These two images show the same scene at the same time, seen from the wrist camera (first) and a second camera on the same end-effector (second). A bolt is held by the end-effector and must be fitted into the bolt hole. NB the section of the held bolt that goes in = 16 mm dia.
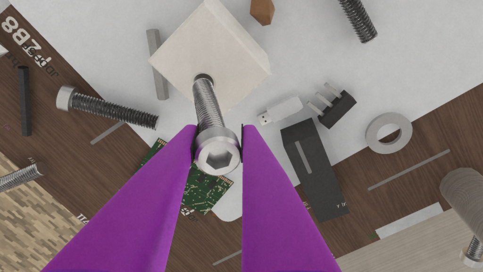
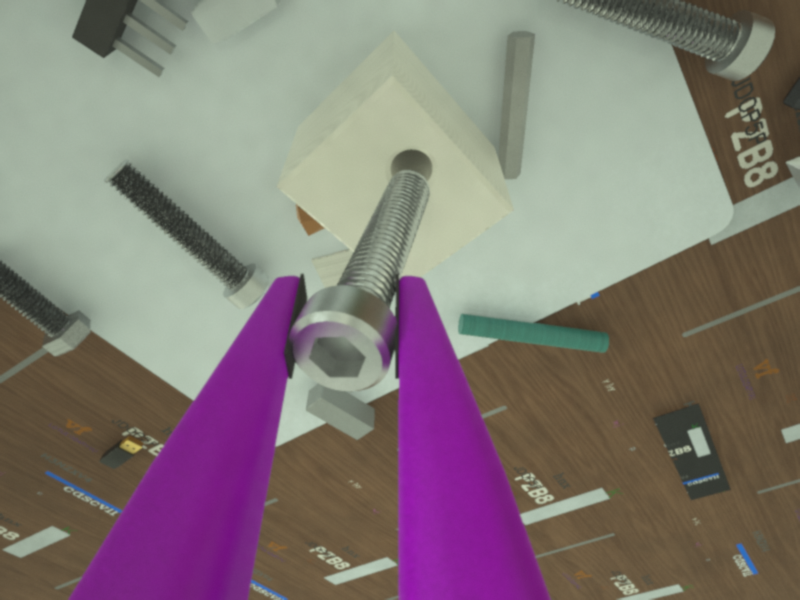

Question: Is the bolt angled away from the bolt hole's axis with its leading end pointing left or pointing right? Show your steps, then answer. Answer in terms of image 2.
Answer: Leading end at (409, 189)
50 mm back along its center line: (378, 260)
If it were straight, that would be at (411, 270)
The difference has a component of 32.4 px left
At about 3.37 px/mm, that's 32.4 / 3.37 = 9.6 mm
Its tail end leans asin(9.6 / 50) = 11° that way, so its leading end points right
Final answer: right
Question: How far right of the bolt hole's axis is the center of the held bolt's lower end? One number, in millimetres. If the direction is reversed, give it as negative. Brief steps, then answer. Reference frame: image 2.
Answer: Leading end at (409, 189), bolt hole at (411, 171)
Gap along the axis ≈ 11.4 mm
Pushed straight in, it lands at (409, 174)
Its miss has a component of 2.5 px left
Scale that way ≈ 2.62 px/mm
Offset = 2.5 / 2.62 = 1.0 mm
Final answer: -1.0
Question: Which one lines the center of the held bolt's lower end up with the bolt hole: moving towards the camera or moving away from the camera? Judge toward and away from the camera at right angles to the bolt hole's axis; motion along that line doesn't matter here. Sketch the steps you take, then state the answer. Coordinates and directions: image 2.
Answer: Image 2: leading end at (409, 189), bolt hole at (411, 171)
Image 1: leading end at (202, 87), bolt hole at (203, 84)
Let g be the gap along the axis, d the offset away from image 2's camera, and s the offset to the right in image 2
s ≈ -1.0 mm
In image 2 it looks 6.3 mm out along the axis: 0.44 g + 0.9 d = 6.3
In image 1 it looks 2.5 mm out along the axis: 0.35 g - 0.87 d + 0.35 s = 2.5
Solving: g = 11.5 mm, d = 1.4 mm
Final answer: towards
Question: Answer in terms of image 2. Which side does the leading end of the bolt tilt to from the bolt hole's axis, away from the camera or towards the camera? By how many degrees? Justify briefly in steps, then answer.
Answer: Leading end at (409, 189)
50 mm back along its center line: (378, 260)
If it were straight, that would be at (411, 270)
The difference has a component of 8.7 px towards the camera
At about 2.74 px/mm, that's 8.7 / 2.74 = 3.2 mm
Its tail end leans asin(3.2 / 50) = 4° that way, so its leading end points away from the camera
Final answer: 4 deg away
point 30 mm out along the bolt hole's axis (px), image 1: (198, 98)
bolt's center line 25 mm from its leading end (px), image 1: (206, 101)
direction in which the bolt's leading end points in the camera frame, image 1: [-0.19, -0.51, 0.84]
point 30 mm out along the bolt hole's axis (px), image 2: (413, 211)
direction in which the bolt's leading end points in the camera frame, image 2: [0.20, -0.58, 0.79]
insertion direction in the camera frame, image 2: [0.00, -0.64, 0.77]
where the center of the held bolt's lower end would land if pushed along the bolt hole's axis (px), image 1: (204, 82)
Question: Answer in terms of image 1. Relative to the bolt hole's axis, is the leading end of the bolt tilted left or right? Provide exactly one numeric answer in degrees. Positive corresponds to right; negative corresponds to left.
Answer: -12
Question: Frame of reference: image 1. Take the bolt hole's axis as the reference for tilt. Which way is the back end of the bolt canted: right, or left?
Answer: It's canted right.
